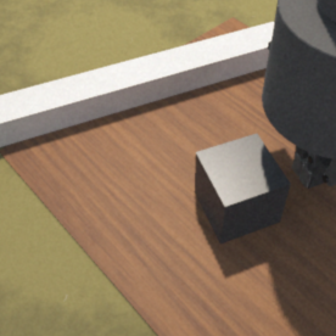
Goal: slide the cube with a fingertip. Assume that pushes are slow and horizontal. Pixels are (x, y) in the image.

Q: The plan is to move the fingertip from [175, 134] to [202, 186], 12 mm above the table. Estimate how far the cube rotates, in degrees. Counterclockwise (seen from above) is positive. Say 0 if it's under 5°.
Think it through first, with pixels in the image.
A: In the image, it goes mostly down.
The center of mass is at [239, 188]. Projected to the push's height, it's at [237, 195].
The push's line passes left of the center of mass.
Pushing down, left of the center of mass, turns it counterclockwise.
Answer: 42
